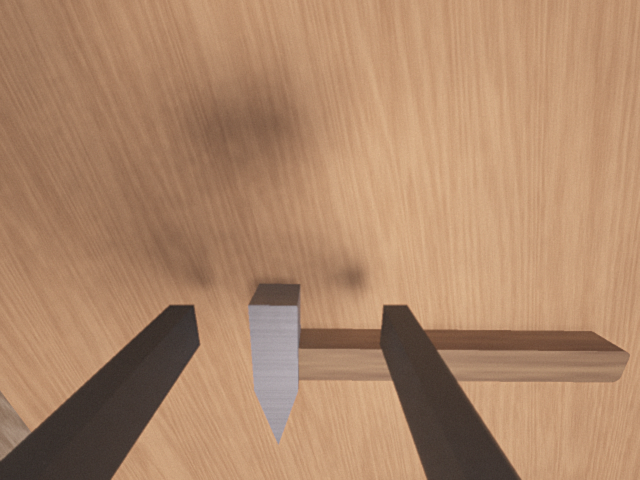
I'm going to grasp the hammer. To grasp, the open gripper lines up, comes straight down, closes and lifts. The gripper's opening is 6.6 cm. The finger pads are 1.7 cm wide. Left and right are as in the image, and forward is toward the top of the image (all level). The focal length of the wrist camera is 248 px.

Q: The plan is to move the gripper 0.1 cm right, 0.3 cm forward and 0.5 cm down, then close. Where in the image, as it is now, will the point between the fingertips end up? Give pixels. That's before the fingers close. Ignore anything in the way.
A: (293, 308)

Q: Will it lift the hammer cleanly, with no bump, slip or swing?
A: No
